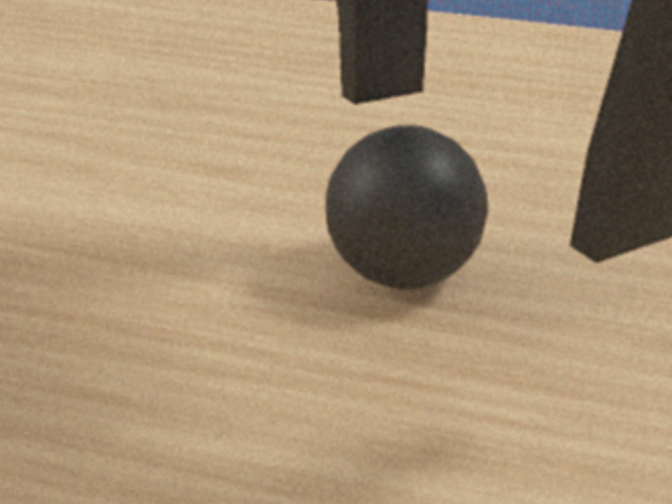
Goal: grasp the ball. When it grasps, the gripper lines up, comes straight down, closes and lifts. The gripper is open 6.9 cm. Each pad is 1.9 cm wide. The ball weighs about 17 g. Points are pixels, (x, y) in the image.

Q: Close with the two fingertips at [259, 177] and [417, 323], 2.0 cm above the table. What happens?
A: A finger catches its edge, and pushes it aside.
